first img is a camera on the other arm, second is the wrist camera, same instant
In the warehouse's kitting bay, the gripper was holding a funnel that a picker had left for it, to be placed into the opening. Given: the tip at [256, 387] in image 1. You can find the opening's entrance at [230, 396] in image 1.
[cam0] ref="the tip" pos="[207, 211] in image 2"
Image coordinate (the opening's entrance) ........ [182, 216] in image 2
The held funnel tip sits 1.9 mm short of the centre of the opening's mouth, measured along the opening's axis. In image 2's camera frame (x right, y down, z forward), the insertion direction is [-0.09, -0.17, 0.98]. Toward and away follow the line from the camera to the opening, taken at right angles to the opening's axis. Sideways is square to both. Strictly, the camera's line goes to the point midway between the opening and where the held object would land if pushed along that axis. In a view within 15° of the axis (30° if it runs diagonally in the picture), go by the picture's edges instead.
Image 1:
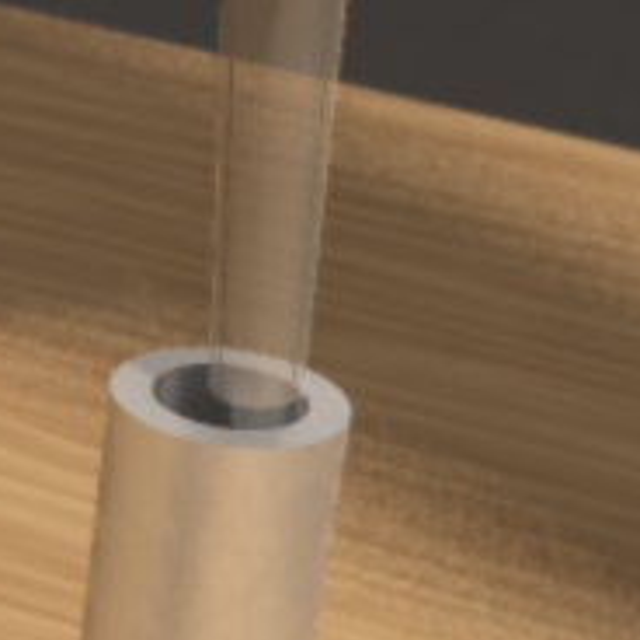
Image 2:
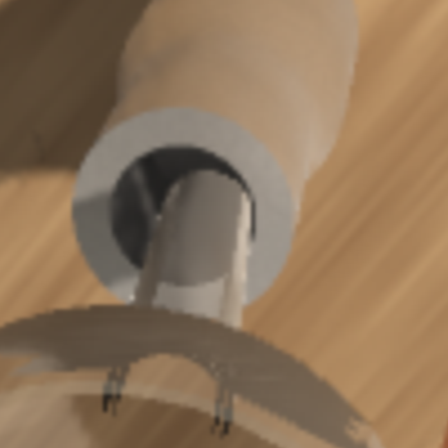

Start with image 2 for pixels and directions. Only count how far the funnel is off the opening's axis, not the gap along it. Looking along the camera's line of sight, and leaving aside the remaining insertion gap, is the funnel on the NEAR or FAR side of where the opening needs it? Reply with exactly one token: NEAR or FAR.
NEAR
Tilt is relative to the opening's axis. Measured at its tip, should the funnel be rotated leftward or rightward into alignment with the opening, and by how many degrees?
Rightward, 3.0°
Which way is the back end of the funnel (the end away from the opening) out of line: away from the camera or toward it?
Away from the camera
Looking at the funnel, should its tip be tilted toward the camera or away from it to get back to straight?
away
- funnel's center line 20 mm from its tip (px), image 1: [272, 153]
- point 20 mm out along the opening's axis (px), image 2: [152, 295]
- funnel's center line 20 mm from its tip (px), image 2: [187, 308]
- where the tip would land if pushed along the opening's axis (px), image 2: [210, 204]
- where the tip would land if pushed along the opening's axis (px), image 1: [253, 409]
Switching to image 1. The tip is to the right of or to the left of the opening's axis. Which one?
right
